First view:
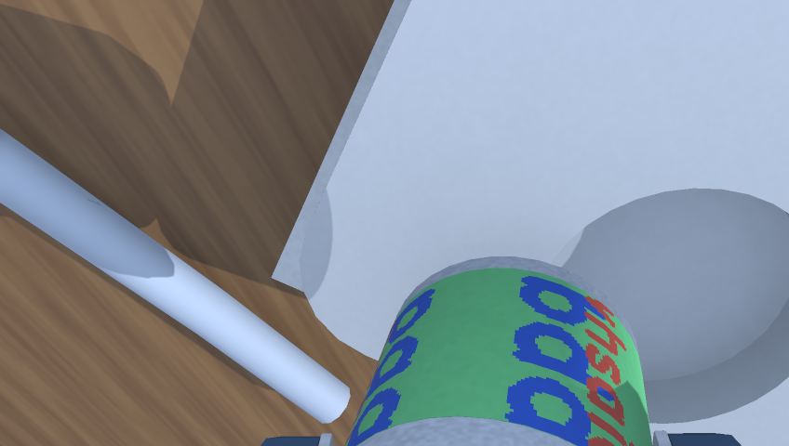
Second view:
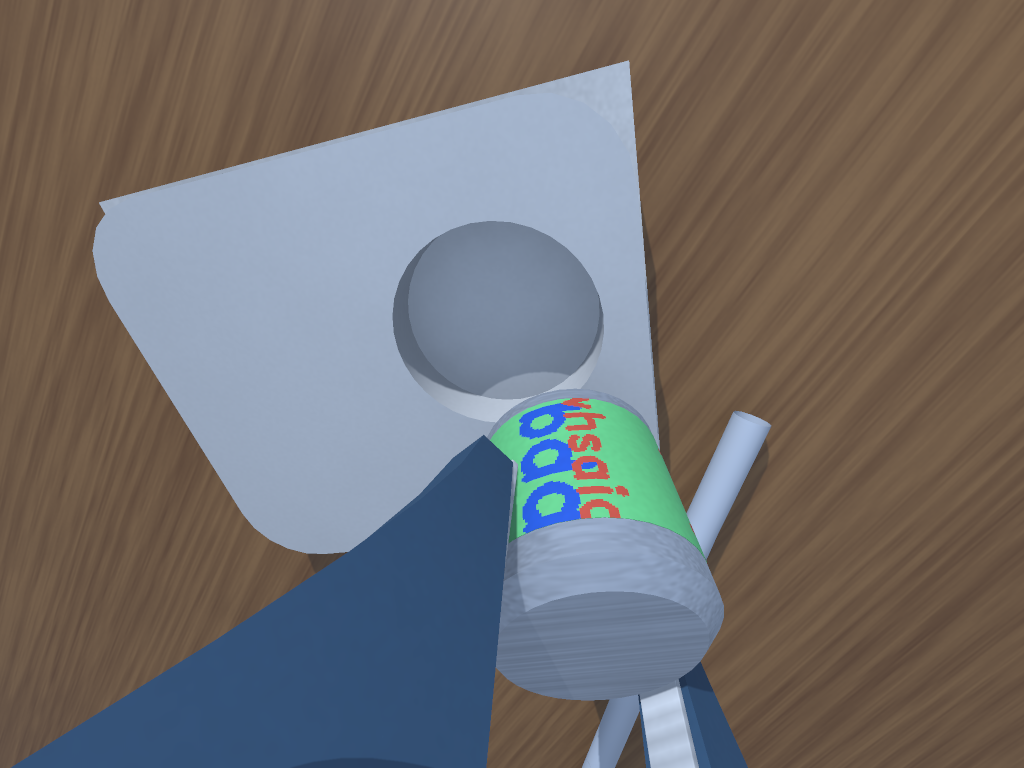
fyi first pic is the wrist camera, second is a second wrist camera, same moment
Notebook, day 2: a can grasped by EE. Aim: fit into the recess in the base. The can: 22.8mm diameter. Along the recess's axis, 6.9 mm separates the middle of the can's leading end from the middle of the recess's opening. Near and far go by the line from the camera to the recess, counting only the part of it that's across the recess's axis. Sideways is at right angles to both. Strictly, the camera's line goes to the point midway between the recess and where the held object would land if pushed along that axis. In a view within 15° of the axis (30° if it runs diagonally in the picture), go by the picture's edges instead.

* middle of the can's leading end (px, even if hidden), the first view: (511, 347)
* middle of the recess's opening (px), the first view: (676, 317)
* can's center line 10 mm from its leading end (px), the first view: (502, 423)
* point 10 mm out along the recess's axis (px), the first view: (709, 382)
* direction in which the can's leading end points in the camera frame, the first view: [0.23, -0.46, 0.86]
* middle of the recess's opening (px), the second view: (496, 332)
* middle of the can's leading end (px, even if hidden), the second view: (566, 449)
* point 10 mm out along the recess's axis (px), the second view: (486, 362)
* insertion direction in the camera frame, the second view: [0.09, -0.46, 0.88]
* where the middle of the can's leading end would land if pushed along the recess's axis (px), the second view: (565, 422)
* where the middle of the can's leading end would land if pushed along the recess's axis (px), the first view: (506, 307)

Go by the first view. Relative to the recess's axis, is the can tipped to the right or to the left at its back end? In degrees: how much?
left, 8°

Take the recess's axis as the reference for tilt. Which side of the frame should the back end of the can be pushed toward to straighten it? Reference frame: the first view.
Right

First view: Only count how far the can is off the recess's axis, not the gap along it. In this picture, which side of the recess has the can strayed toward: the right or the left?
It has strayed toward the left.

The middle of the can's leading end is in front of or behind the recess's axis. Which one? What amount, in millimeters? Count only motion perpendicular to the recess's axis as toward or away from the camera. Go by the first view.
in front, 7 mm

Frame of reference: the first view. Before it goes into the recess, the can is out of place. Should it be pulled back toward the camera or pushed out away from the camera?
Pushed out
